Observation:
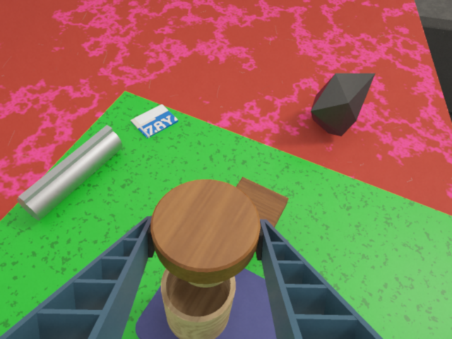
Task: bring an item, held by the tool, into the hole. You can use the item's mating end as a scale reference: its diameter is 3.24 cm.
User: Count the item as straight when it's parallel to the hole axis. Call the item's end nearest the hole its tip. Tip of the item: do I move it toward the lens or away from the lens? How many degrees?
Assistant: Away from the lens, 3°

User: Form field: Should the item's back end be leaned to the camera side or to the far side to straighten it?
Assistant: The back end should be leaned 3° to the camera side.

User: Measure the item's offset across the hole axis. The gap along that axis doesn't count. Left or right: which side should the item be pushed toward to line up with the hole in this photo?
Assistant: left

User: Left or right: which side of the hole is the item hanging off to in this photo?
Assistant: right

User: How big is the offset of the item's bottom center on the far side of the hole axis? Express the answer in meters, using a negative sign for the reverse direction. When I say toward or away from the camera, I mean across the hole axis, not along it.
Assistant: +0.0055

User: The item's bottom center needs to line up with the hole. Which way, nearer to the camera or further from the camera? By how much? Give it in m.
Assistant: Nearer, 0.0055 m

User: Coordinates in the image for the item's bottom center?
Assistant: [205, 259]

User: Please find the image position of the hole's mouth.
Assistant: [198, 283]

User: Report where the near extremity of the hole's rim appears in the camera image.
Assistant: [197, 316]

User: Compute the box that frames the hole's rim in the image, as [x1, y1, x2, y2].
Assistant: [165, 253, 230, 316]

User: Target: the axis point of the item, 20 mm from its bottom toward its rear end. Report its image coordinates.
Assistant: [205, 238]

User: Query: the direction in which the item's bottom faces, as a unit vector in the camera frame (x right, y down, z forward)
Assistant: [-0.04, 0.64, 0.77]

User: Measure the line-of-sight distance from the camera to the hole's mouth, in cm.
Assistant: 20.3 cm

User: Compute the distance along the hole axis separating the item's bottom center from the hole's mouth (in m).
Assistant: 0.0174 m

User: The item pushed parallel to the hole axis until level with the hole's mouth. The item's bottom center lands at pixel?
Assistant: [205, 273]
